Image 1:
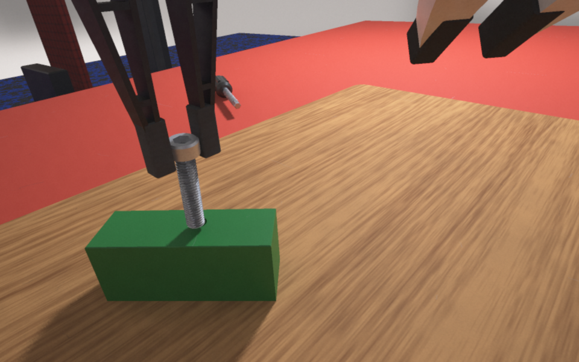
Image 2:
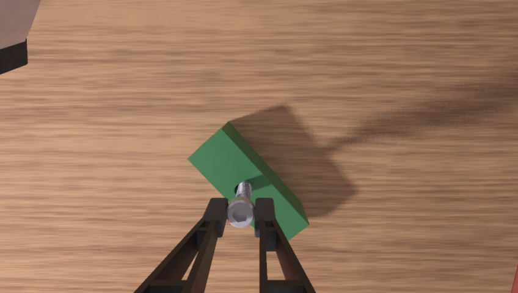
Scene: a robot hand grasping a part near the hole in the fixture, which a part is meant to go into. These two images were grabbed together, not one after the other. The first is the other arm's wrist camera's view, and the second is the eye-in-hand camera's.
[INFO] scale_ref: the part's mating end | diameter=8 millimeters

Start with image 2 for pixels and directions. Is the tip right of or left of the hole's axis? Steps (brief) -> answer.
Tip at [244, 187], hole at [241, 190]
Gap along the axis ≈ 2.3 mm
Pushed straight in, it lands at [245, 186]
Its miss has a component of 3.1 px right
Scale that way ≈ 1.69 px/mm
Offset = 3.1 / 1.69 = 1.8 mm
Answer: right
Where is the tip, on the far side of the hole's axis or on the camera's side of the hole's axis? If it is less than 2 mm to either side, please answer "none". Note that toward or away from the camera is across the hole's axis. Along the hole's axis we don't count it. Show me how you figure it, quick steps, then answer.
Image 2: tip at [244, 187], hole at [241, 190]
Image 1: tip at [195, 223], hole at [197, 222]
Let g be the gap along the axis, d the offset away from image 2's camera, and s the offset to the right in image 2
s ≈ 1.8 mm
In image 2 it looks -2.0 mm out along the axis: 0.39 g + 0.92 d - 0.01 s = -2.0
In image 1 it looks -0.1 mm out along the axis: 0.83 g + 0.54 d - 0.17 s = -0.1
Solving: g = 2.3 mm, d = -3.1 mm
Answer: camera's side
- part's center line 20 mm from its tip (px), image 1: [189, 186]
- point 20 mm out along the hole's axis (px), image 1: [189, 184]
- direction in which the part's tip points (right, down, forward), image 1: [-0.02, 0.83, 0.56]
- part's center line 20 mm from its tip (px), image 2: [243, 198]
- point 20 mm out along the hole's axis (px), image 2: [238, 205]
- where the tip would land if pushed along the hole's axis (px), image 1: [196, 227]
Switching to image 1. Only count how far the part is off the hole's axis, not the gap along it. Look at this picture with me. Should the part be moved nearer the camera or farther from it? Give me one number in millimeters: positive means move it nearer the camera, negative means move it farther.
-3.5 mm
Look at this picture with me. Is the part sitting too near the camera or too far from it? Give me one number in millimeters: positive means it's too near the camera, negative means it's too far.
+3.5 mm
